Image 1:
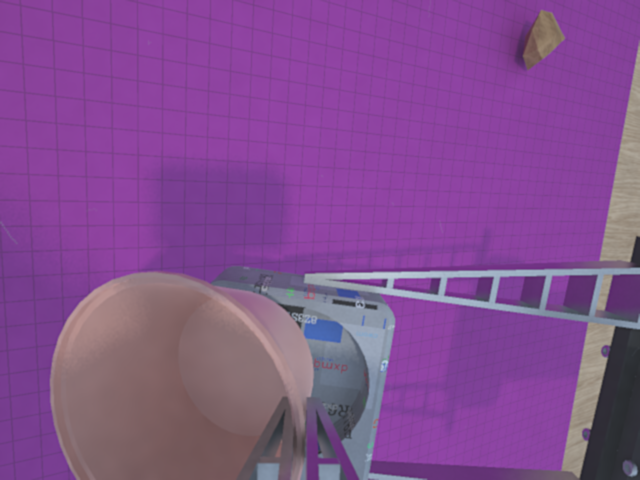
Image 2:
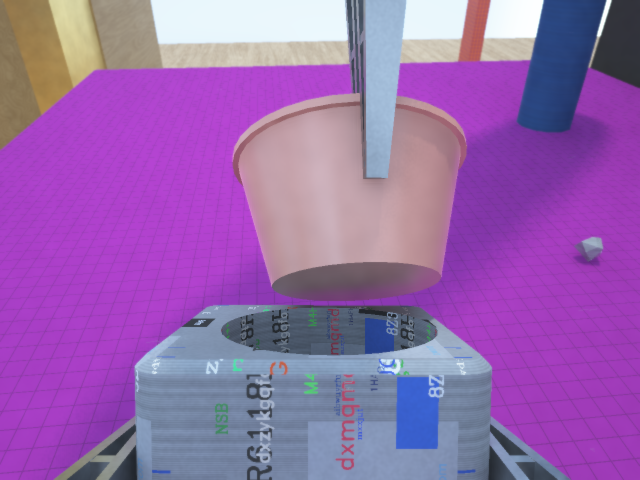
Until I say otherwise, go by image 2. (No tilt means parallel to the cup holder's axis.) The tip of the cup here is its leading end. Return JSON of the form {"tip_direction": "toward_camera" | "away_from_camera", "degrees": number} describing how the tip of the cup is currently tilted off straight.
{"tip_direction": "toward_camera", "degrees": 20}
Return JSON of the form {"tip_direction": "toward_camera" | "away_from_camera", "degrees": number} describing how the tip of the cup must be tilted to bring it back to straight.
{"tip_direction": "away_from_camera", "degrees": 20}
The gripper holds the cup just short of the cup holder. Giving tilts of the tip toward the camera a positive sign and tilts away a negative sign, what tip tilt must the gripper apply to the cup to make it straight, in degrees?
-20°
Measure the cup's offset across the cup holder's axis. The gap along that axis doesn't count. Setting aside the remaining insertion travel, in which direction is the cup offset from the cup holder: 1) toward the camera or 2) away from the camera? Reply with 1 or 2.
2
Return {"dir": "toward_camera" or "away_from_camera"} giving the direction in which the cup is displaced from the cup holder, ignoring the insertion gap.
{"dir": "away_from_camera"}
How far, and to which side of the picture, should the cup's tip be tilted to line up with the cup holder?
4° to the left
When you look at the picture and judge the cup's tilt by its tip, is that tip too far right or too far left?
The tip is too far right.
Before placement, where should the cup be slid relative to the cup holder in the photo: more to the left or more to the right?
It should be slid more to the left.
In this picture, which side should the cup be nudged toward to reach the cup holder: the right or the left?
It should be nudged toward the left.
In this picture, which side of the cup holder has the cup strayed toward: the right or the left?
It has strayed toward the right.
